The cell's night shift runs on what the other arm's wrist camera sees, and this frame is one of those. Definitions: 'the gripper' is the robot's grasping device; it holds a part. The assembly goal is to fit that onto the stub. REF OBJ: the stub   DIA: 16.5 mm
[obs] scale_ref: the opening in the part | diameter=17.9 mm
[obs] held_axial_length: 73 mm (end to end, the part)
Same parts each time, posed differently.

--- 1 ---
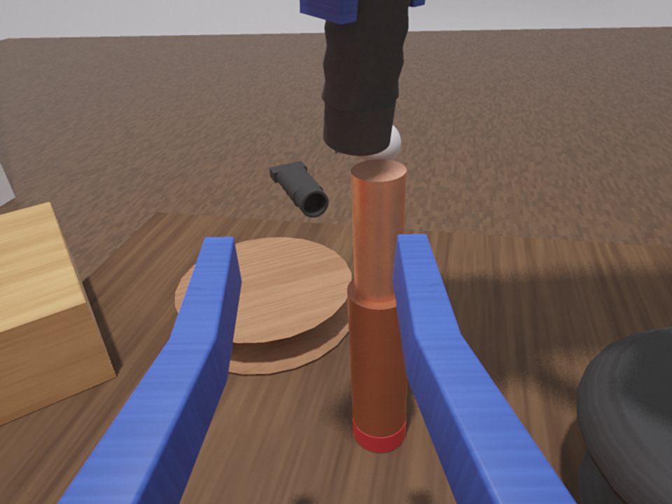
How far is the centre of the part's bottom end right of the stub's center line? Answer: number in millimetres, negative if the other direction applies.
-6.6
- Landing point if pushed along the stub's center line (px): (356, 148)

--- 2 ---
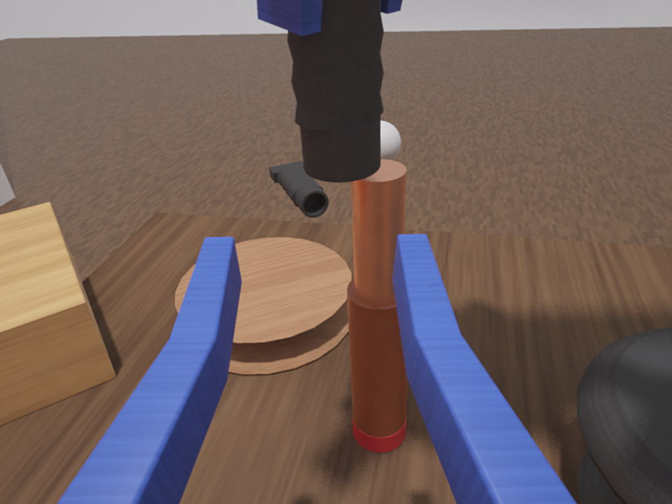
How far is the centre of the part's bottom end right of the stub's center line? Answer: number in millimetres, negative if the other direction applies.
-10.5
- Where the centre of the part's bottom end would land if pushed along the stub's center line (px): (342, 179)

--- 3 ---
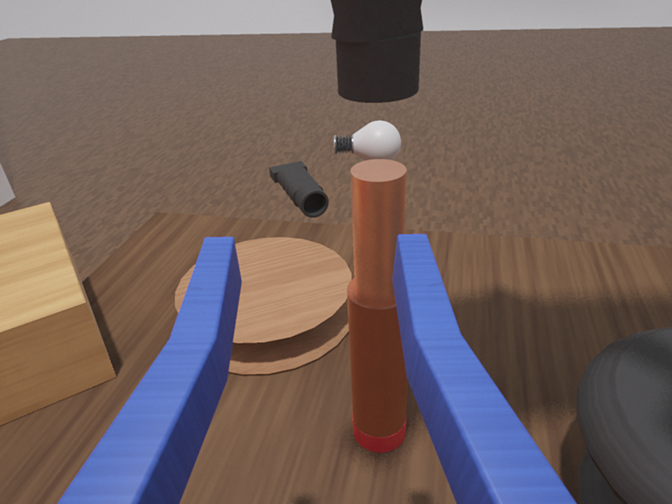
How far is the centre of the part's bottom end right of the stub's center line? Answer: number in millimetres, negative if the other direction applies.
0.0
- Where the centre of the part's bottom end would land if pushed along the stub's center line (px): (378, 169)

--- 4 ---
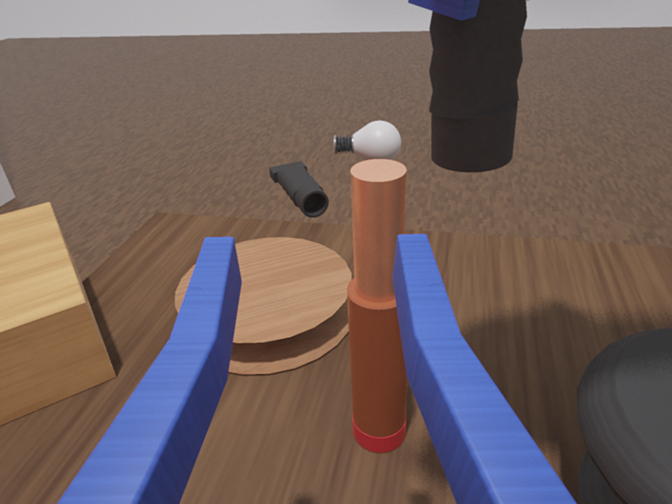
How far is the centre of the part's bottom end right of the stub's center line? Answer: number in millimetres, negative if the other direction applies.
26.1
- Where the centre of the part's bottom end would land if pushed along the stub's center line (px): (469, 174)

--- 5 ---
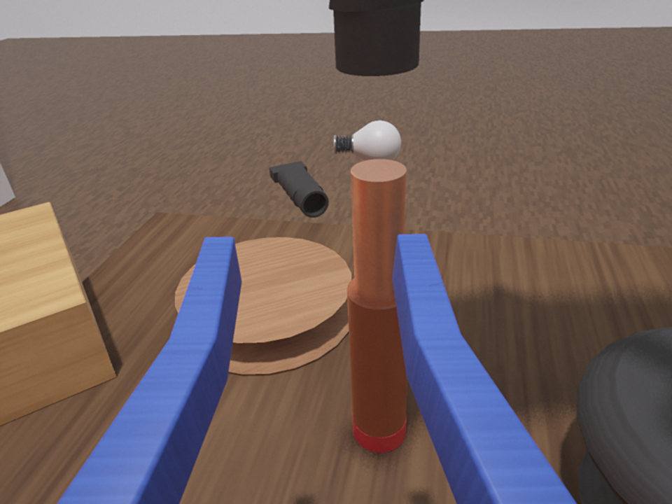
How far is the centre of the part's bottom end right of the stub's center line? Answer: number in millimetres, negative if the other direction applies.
-0.2
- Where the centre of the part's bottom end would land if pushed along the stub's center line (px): (377, 170)

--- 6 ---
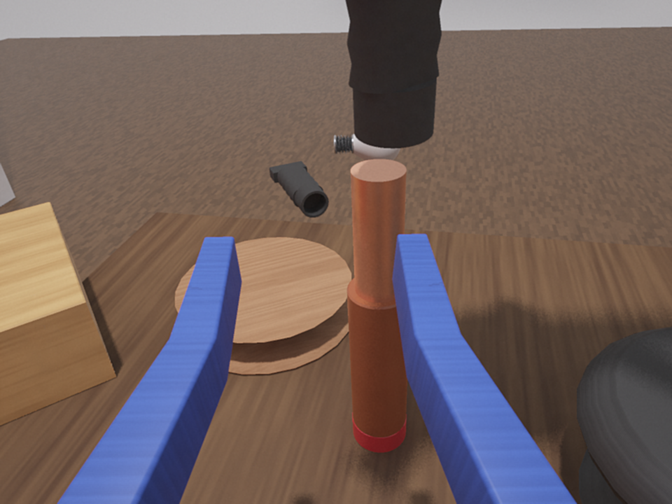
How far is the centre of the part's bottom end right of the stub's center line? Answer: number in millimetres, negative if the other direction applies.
4.3
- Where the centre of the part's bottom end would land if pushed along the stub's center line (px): (393, 174)

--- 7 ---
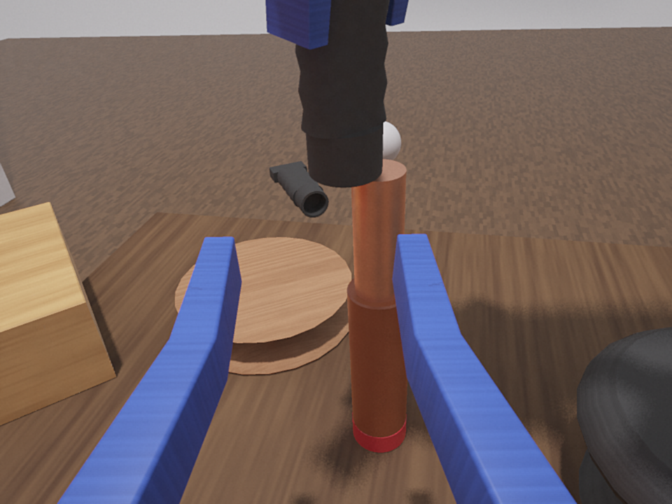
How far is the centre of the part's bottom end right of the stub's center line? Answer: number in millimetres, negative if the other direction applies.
-9.8
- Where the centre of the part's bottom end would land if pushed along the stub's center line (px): (345, 172)
